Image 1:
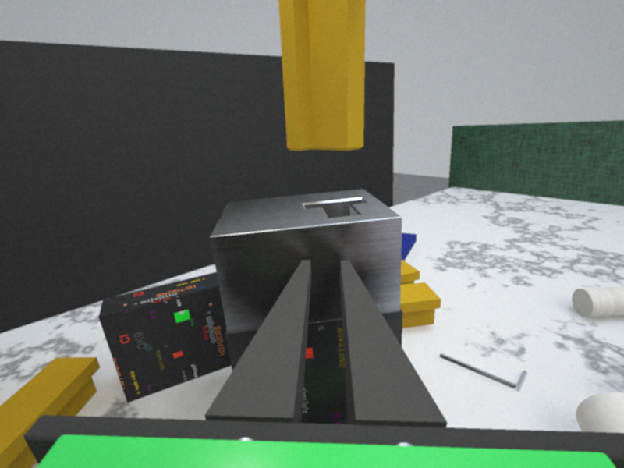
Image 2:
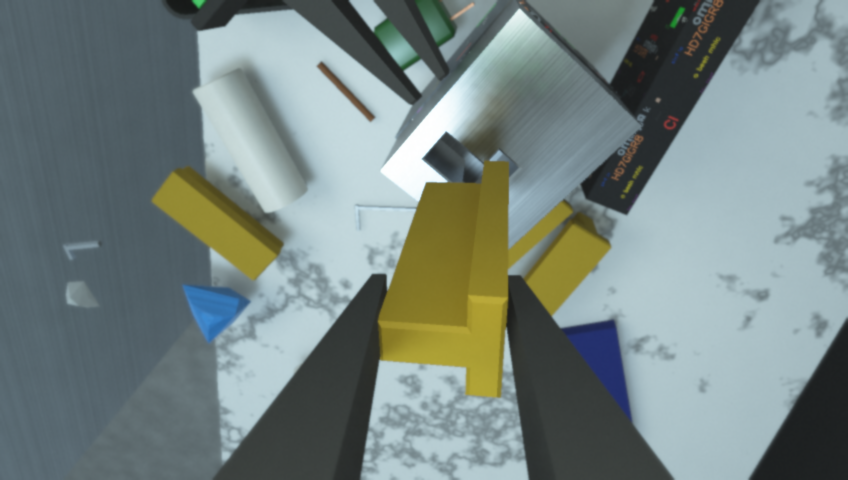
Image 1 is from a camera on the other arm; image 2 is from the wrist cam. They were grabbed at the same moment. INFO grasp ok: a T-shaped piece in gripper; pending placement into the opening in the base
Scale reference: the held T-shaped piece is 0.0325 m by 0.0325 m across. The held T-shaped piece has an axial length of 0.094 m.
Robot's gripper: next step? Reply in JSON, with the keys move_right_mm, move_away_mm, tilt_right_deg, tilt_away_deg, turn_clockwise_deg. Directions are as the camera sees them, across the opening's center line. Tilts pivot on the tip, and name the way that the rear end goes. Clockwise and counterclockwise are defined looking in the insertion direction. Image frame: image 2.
{"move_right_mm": -2.3, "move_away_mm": 1.1, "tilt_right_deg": 1, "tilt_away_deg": -2, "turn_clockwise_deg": 40}
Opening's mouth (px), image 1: [337, 207]
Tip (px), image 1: [330, 148]
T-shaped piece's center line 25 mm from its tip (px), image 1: [329, 97]
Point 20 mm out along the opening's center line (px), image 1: [336, 171]
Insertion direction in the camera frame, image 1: [0.07, 0.94, 0.34]
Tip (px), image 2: [466, 196]
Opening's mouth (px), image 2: [464, 171]
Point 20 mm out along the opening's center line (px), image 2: [461, 187]
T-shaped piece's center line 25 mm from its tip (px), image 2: [461, 225]
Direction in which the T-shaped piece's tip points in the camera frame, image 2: [0.14, -0.48, 0.87]
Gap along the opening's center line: 32.1 mm
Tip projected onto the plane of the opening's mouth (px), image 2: [469, 169]
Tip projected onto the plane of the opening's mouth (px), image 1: [333, 207]
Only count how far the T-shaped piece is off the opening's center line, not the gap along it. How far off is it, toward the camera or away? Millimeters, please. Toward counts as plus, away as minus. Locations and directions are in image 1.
-0.9 mm
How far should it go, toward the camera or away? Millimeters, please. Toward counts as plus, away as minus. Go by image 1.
+0.9 mm
